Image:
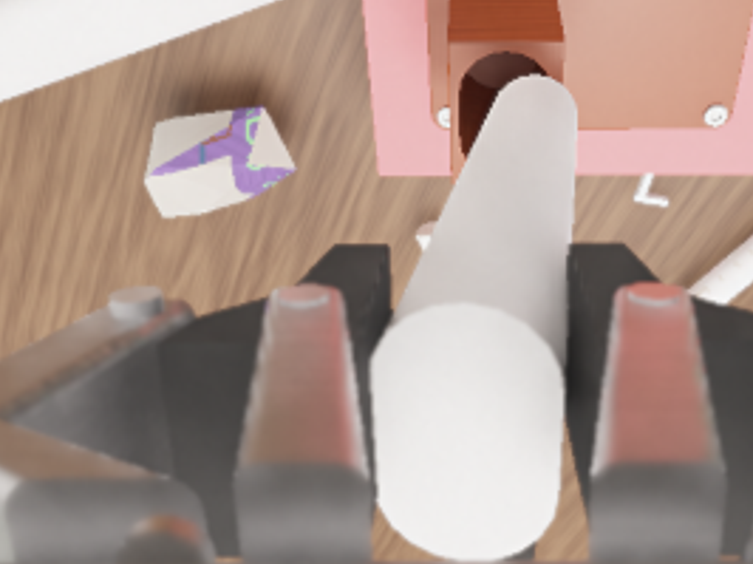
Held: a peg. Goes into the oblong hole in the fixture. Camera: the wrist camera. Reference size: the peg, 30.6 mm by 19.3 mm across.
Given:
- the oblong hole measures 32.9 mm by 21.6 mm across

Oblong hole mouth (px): [504, 117]
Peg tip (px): [533, 143]
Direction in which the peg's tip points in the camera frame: [0.12, -0.40, 0.91]
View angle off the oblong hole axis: 29°
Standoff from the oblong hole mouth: 10.1 mm
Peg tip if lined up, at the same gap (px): [506, 139]
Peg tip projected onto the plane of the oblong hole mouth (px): [531, 121]

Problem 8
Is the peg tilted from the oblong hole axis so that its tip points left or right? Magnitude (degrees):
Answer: 5° right

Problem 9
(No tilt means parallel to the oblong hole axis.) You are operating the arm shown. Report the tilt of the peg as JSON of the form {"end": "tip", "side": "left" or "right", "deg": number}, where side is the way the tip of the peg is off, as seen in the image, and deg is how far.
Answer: {"end": "tip", "side": "right", "deg": 5}

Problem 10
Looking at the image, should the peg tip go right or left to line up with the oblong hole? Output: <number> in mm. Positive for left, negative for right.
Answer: 6.0

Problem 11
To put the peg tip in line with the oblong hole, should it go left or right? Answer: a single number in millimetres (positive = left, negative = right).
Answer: 6.0

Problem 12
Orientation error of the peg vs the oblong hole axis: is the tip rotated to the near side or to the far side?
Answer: Far side

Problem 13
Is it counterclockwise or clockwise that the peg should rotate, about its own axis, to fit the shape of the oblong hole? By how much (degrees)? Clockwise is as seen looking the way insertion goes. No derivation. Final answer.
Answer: 0°
